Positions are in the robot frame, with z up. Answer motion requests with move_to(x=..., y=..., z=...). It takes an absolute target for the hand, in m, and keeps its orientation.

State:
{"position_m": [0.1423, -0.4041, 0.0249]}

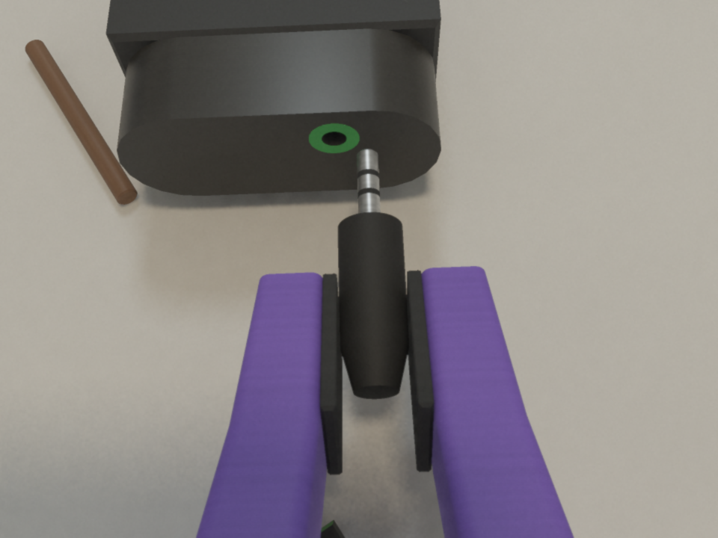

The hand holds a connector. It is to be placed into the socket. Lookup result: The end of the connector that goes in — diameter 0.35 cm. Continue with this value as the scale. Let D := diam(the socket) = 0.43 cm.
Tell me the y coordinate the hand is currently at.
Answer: -0.4041
